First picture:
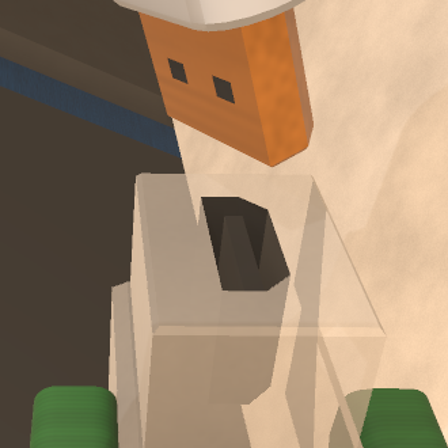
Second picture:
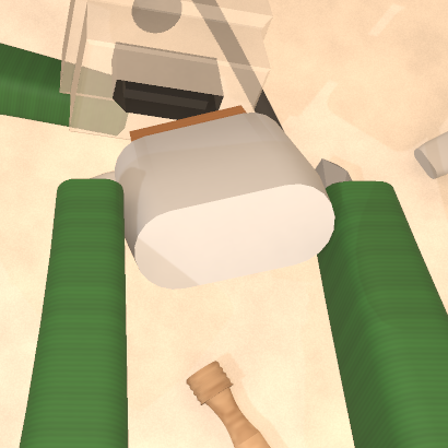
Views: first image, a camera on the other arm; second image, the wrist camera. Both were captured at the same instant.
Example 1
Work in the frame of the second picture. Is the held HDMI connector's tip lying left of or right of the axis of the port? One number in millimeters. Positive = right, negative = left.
2.2
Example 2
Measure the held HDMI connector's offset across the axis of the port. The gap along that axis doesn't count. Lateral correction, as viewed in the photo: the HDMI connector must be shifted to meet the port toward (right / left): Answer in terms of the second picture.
Left
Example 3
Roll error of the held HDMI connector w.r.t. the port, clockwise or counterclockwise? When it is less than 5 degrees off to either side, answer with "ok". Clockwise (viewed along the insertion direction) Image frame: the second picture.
counterclockwise
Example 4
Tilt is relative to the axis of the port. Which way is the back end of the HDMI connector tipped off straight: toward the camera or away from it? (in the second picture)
The back end is tipped toward the camera.
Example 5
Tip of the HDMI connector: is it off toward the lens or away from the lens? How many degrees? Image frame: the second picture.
Away from the lens, 19°
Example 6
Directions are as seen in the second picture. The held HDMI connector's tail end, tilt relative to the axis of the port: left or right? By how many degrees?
5 degrees right
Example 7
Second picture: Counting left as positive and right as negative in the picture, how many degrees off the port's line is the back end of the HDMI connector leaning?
-5°
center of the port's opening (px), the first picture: (244, 240)
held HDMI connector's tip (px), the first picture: (244, 126)
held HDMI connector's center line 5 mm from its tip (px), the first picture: (227, 52)
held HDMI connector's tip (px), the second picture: (187, 134)
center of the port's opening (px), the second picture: (166, 103)
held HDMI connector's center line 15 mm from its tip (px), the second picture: (207, 178)
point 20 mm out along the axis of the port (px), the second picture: (176, 207)
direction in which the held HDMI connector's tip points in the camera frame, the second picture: [-0.02, -0.48, 0.88]
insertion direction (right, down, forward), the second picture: [0.01, -0.75, 0.67]
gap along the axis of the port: 7.1 mm
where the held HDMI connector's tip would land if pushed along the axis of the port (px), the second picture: (183, 101)
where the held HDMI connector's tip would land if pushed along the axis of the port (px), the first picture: (231, 226)
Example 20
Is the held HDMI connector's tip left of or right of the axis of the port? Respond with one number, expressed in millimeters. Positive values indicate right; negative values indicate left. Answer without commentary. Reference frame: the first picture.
-1.0
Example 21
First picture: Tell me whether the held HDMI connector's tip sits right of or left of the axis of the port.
left
